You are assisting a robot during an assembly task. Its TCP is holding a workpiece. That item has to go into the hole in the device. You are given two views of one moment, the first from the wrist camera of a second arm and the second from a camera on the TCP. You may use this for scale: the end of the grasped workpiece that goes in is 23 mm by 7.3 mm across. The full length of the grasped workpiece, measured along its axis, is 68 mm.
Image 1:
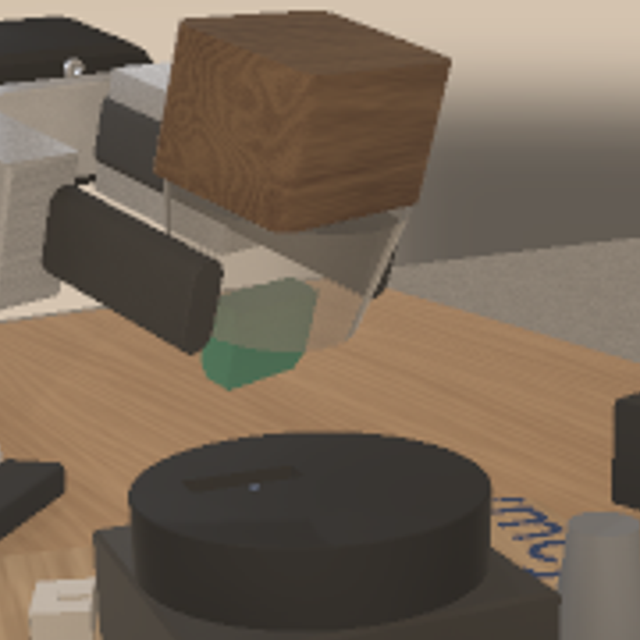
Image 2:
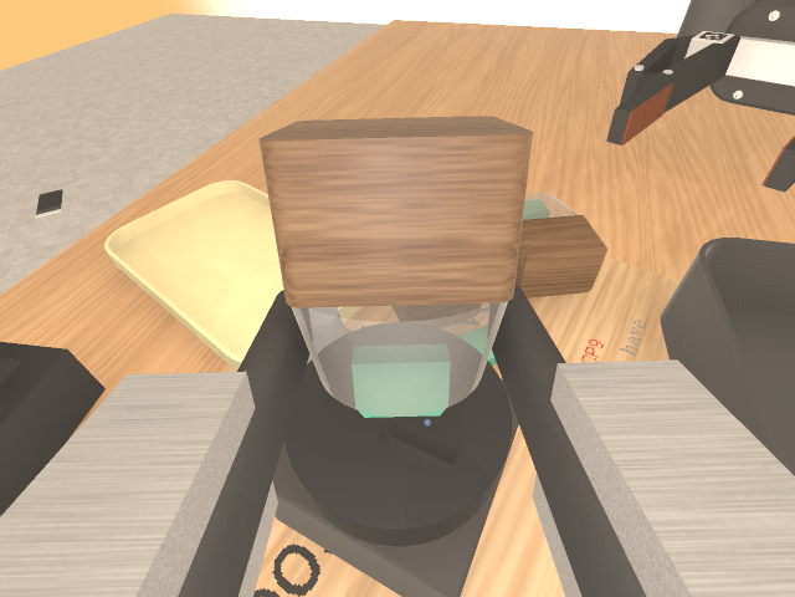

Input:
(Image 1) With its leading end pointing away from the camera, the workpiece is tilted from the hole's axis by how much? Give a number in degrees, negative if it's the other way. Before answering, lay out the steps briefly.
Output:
If it were straight, the workpiece would be seen about 76° from end-on
It's seen about 64° from end-on
Its back end leans 76 - 64 = 12° closer to the camera, so its leading end points farther from the camera
=> +12

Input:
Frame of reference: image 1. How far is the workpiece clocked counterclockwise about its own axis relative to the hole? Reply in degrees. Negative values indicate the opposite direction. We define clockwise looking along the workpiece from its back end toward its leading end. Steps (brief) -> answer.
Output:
Across its leading end, its midline runs from [239, 366] to [261, 379]
Matched to the hole, that would run from [245, 365] to [255, 380]
So it's rolled about 29° counterclockwise
=> +29

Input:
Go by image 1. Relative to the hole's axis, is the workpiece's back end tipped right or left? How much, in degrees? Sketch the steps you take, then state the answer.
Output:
Leading end at [250, 373]
50 mm back along its center line: [299, 132]
If it were straight, that would be at [241, 117]
The difference has a component of 56.3 px right
At about 5.37 px/mm, that's 56.3 / 5.37 = 10.5 mm
Its back end leans asin(10.5 / 50) = 12° that way, so its leading end points left
=> right, 12°

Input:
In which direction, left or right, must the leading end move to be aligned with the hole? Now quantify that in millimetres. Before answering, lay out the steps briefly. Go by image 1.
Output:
Leading end at [250, 373], hole at [242, 478]
Gap along the axis ≈ 20.6 mm
Pushed straight in, it lands at [254, 472]
Its miss has a component of 11.7 px right
Scale that way ≈ 5.03 px/mm
Offset = 11.7 / 5.03 = 2.3 mm
=> left, 2.3 mm

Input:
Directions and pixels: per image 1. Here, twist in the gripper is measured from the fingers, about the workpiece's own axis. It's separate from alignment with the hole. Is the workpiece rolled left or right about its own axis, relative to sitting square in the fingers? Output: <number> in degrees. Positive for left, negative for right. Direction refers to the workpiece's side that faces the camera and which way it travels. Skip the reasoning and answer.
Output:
0

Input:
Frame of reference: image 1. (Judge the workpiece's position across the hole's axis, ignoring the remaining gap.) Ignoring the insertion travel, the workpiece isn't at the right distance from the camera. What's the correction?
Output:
Bring it closer to the camera.

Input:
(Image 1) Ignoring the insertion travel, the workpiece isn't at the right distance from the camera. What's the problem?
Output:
It's too far from the camera.
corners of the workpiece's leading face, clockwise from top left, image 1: [206, 377], [271, 356], [293, 368], [228, 390]
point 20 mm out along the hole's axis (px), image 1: [238, 380]
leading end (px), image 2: [401, 408]
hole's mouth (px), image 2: [417, 442]
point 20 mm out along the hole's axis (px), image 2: [417, 406]
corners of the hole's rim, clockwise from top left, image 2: [388, 414], [460, 447], [449, 472], [376, 436]
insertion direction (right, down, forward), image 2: [0.03, 0.70, 0.71]
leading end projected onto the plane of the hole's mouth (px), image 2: [403, 444]
